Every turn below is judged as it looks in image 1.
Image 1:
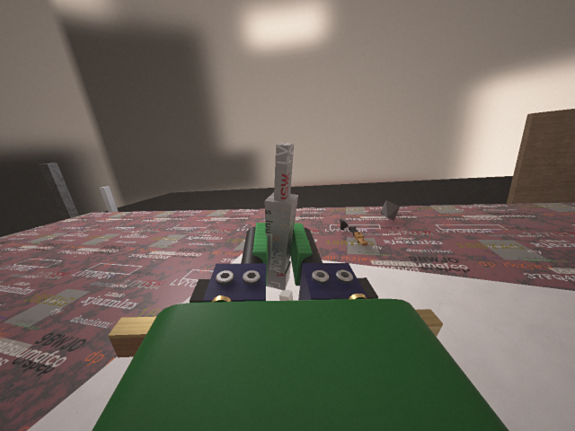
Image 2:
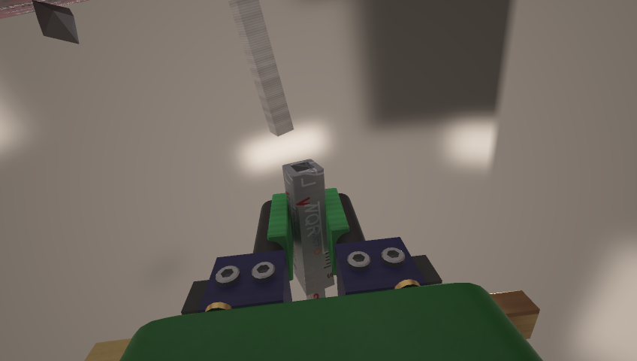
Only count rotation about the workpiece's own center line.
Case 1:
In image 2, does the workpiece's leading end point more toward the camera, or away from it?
toward
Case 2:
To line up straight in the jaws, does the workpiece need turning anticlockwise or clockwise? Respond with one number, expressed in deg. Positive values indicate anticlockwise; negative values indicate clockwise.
+19
